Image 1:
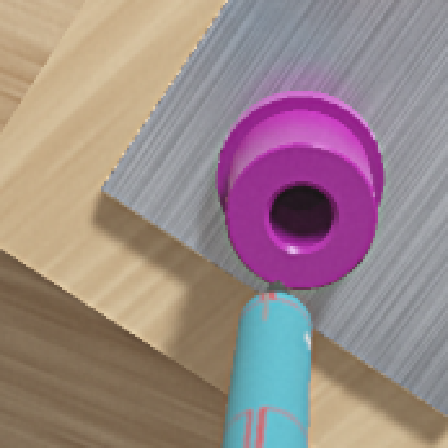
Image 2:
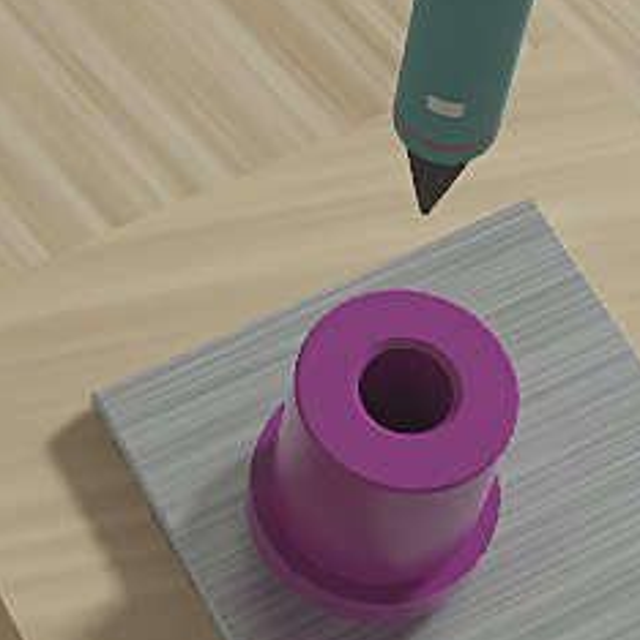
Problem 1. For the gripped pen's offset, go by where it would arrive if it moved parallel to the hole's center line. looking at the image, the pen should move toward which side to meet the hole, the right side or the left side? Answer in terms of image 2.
the right side
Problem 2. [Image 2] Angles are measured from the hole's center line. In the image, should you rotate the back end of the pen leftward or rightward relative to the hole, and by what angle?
Rightward, 1.7°
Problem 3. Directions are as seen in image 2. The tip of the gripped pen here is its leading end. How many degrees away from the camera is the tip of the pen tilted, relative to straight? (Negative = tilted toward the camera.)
1.8°
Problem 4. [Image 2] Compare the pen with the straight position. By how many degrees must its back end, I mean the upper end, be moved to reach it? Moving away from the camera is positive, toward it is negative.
+1.8°
